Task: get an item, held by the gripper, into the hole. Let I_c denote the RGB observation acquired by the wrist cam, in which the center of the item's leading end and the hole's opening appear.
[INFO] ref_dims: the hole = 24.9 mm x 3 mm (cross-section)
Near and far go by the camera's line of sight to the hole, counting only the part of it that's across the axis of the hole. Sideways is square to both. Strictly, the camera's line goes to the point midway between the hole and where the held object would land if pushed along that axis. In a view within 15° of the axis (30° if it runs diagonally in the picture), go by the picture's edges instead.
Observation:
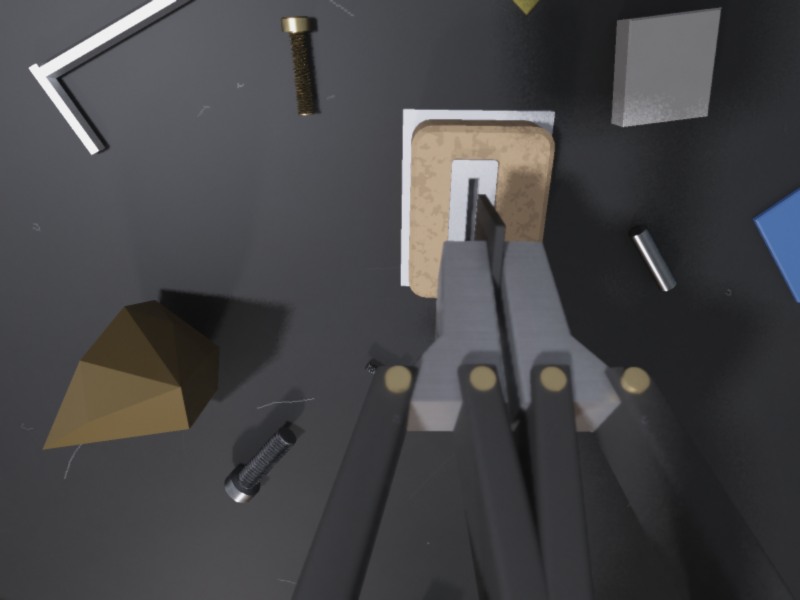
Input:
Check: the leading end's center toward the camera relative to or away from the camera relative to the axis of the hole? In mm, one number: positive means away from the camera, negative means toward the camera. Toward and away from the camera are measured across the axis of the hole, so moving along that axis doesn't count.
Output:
-6

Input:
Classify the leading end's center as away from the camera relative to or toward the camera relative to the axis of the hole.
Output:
Toward

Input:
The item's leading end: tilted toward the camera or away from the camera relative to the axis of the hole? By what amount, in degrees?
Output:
Away, 2°

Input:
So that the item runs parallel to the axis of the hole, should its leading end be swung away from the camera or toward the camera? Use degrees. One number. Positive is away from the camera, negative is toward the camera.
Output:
-2

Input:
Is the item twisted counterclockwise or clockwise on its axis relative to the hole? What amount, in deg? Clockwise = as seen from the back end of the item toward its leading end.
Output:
Clockwise, 1°

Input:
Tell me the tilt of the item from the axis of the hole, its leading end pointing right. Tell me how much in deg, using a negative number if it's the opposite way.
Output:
-1

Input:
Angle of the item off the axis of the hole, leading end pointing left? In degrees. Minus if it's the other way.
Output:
1

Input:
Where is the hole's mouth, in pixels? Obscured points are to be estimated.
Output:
[471, 215]

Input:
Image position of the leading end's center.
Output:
[477, 238]

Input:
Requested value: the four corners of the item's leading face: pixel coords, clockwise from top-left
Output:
[477, 193], [485, 194], [478, 281], [470, 280]

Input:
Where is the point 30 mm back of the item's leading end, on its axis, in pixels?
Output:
[494, 277]

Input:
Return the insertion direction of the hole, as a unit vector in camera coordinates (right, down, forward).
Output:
[0.02, -0.43, 0.90]

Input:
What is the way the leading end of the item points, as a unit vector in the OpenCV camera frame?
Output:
[0.02, -0.39, 0.92]

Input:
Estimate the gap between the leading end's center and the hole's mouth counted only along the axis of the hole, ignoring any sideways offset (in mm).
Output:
42 mm

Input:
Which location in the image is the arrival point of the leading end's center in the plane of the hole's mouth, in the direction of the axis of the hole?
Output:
[464, 198]

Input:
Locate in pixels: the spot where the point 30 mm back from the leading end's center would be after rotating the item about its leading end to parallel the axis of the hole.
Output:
[493, 283]
